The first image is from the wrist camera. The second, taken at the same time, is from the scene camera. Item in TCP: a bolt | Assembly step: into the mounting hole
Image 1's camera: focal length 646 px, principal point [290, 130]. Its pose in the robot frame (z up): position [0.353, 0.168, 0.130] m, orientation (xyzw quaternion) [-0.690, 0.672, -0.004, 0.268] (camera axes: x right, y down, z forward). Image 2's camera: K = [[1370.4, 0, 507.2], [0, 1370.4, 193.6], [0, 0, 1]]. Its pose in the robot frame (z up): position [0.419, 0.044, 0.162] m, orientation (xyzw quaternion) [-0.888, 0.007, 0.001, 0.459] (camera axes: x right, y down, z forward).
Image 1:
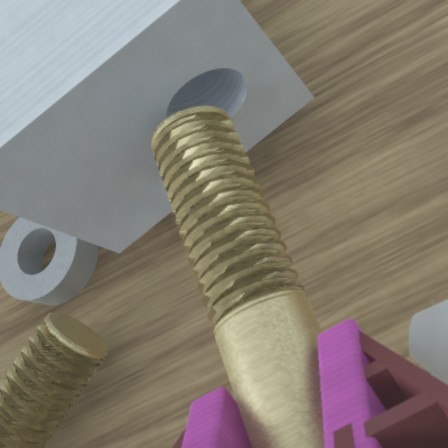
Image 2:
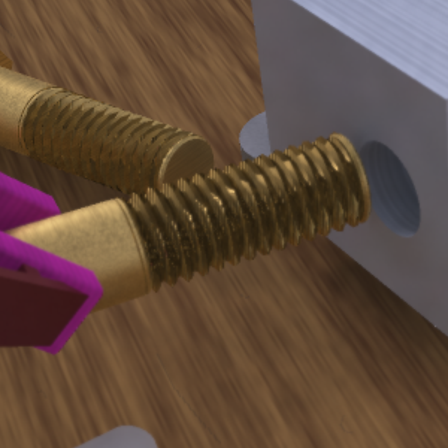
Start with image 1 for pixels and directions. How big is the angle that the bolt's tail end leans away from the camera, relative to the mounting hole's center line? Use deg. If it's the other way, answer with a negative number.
+1
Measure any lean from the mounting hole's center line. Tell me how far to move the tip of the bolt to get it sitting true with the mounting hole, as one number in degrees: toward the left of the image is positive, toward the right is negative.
9°
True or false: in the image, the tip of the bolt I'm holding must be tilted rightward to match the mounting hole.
False
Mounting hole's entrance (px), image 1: [207, 103]
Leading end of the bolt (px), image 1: [190, 131]
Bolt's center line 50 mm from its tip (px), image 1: [292, 397]
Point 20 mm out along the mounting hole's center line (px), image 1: [259, 179]
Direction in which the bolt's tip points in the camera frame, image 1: [-0.38, -0.78, 0.51]
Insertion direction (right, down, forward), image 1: [-0.51, -0.69, 0.51]
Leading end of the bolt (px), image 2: [352, 177]
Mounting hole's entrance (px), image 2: [389, 189]
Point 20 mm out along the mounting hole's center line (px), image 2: [284, 237]
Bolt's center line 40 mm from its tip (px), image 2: [112, 252]
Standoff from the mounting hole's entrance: 3.5 mm
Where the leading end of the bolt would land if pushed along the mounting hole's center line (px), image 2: [369, 169]
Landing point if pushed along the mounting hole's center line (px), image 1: [182, 118]
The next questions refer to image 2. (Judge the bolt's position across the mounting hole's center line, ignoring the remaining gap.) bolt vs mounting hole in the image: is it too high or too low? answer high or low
high
